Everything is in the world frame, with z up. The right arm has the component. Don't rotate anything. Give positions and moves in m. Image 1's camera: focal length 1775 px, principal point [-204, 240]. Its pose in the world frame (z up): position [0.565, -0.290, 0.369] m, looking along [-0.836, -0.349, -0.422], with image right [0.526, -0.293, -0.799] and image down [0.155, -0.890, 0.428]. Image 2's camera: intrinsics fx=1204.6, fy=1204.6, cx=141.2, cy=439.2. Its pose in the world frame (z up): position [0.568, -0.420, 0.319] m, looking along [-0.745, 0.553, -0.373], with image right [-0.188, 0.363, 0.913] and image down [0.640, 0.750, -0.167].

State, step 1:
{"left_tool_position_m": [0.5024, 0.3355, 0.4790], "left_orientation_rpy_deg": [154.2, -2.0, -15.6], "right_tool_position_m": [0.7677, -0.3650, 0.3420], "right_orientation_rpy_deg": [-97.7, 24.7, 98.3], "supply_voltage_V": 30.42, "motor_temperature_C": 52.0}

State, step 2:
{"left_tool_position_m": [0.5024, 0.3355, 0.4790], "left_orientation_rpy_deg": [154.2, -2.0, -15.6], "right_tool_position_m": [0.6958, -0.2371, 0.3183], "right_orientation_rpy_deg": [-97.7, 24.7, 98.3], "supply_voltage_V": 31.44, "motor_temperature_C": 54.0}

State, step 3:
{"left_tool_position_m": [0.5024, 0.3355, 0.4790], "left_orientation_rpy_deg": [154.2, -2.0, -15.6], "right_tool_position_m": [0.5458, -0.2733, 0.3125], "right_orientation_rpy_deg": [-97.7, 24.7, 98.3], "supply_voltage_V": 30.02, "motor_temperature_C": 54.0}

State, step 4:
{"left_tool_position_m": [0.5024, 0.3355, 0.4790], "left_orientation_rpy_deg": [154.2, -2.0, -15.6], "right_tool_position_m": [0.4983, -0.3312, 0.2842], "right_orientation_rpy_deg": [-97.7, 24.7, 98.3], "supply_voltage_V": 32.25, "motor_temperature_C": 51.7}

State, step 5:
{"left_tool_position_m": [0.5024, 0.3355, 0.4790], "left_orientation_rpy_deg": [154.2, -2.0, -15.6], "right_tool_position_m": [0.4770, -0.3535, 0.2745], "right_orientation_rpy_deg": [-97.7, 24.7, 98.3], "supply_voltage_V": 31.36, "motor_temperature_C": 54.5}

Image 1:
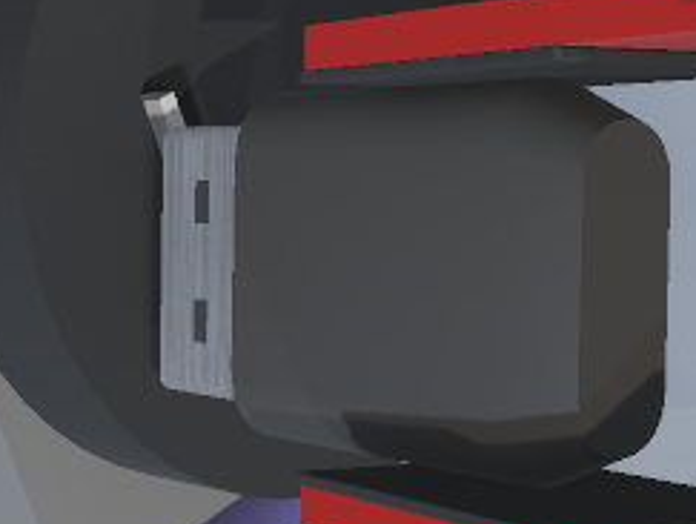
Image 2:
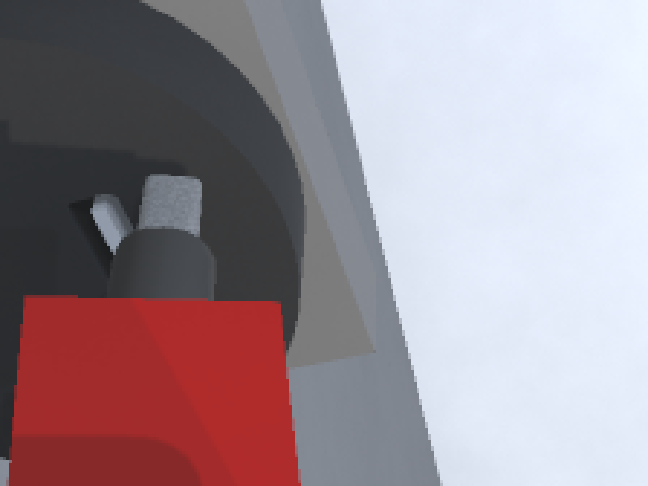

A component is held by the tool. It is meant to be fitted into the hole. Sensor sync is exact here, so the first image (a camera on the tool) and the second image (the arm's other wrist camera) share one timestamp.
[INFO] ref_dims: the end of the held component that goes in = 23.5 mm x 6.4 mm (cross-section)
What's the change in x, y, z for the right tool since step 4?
[-0.0213, -0.0223, -0.0097]
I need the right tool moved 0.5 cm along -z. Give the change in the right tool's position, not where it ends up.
[0.0000, 0.0000, -0.0050]
